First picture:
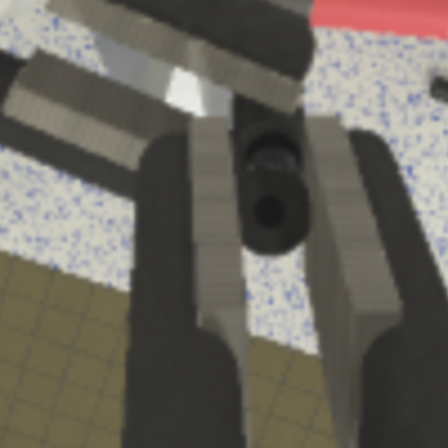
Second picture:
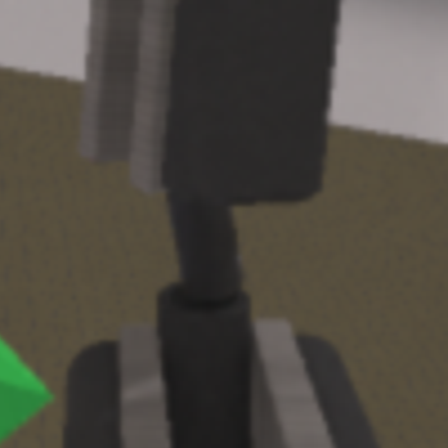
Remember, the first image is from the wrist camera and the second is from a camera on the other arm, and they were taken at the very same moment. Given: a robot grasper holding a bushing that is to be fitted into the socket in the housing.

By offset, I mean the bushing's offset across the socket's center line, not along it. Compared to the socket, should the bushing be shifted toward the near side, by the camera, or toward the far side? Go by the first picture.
Toward the near side, 1.4 mm.
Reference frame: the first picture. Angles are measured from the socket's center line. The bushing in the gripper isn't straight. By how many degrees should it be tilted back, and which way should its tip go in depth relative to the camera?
11°, tip toward the camera
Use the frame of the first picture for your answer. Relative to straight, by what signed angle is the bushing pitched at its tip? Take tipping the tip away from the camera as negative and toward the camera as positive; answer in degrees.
-11°
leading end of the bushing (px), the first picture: [273, 174]
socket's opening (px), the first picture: [273, 161]
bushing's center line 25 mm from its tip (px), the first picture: [269, 211]
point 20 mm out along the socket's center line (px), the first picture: [280, 217]
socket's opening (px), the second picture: [203, 296]
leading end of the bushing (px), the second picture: [213, 282]
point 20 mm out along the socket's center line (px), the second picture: [200, 144]
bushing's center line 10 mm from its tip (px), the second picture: [201, 213]
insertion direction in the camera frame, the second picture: [0.04, 0.97, 0.22]
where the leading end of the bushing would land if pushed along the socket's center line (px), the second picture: [213, 294]
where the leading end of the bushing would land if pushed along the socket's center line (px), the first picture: [272, 171]
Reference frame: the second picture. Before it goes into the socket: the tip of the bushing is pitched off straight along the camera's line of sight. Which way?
Away from the lens
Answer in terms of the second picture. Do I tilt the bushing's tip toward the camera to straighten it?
Yes.
